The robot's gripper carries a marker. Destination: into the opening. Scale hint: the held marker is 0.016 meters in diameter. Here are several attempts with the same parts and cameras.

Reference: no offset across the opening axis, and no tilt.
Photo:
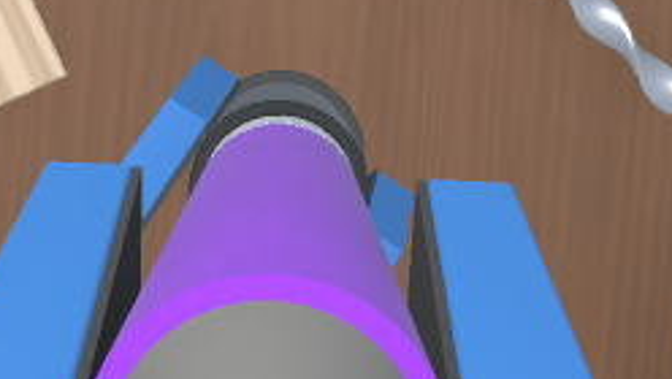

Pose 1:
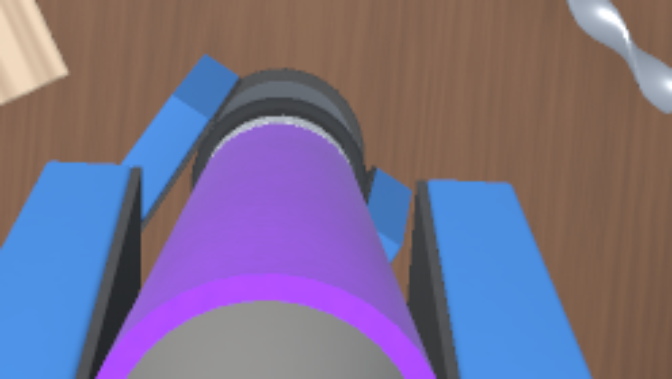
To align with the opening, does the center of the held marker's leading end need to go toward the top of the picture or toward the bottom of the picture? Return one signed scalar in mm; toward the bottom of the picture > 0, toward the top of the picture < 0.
0

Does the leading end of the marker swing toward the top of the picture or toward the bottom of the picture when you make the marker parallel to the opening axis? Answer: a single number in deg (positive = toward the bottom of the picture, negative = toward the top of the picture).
0
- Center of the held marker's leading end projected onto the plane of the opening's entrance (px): [278, 187]

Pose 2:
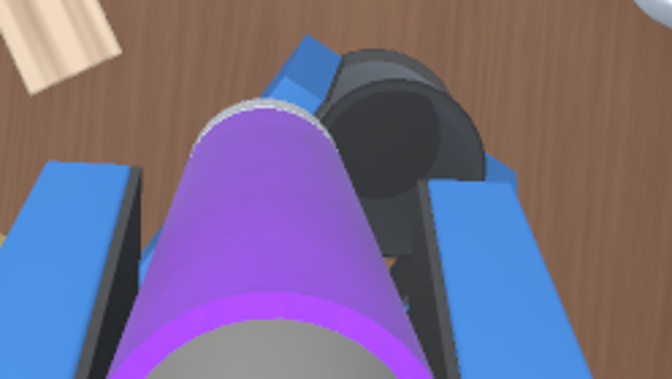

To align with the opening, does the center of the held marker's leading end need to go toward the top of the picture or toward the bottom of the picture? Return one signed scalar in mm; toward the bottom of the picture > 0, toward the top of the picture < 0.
0

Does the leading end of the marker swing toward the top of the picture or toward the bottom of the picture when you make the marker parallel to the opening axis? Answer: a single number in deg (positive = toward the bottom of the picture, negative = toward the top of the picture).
1
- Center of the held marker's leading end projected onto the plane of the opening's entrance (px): [264, 172]

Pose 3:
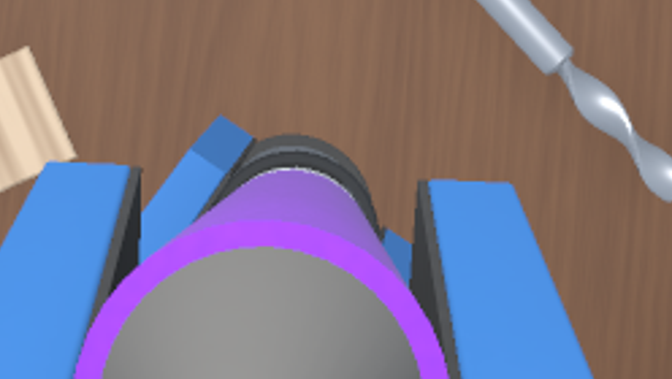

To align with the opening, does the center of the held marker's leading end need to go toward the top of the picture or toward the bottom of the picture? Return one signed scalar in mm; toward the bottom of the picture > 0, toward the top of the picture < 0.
0

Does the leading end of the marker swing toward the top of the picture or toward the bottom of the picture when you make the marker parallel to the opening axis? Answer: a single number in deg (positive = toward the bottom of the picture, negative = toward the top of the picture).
0
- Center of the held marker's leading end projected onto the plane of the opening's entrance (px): [291, 237]

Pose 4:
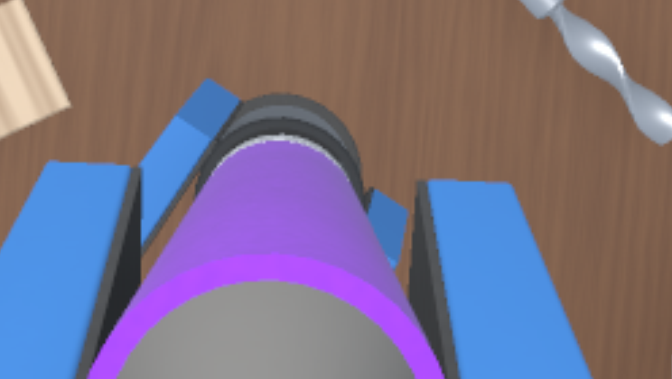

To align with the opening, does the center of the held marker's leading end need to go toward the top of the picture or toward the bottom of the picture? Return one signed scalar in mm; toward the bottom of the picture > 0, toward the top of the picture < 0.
0

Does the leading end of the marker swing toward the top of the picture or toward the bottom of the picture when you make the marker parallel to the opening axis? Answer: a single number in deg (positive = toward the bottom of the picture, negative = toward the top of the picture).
0
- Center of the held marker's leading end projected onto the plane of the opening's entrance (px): [279, 202]

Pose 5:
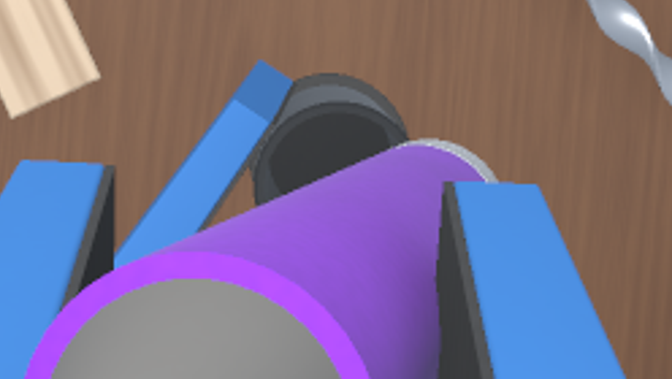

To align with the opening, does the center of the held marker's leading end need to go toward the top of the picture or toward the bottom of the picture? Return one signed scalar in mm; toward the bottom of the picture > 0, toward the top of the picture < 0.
-2

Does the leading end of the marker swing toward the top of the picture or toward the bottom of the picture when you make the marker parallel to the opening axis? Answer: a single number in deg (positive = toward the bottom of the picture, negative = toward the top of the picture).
-2
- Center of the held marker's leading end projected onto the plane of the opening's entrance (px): [420, 202]

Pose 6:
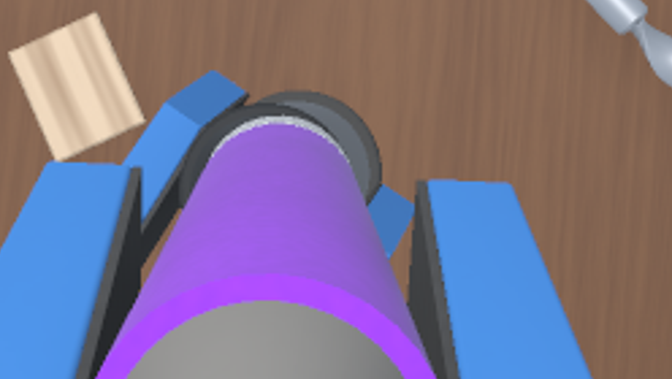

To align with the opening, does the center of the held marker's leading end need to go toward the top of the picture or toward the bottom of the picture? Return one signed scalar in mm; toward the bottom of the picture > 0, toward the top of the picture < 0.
0

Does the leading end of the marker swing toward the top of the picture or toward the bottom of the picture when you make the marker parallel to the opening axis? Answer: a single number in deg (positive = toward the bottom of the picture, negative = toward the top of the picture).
3
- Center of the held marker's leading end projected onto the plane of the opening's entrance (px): [283, 188]

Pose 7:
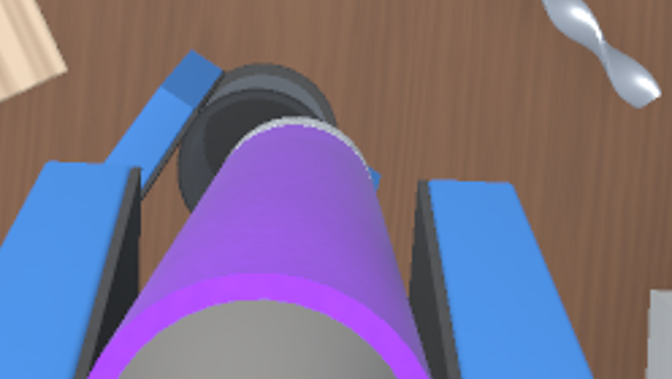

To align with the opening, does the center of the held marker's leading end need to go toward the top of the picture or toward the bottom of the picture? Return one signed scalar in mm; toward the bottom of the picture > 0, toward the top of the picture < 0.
0

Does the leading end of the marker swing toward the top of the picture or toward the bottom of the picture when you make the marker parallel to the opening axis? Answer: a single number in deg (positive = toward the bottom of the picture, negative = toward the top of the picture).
0
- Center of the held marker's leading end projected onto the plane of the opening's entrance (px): [295, 171]
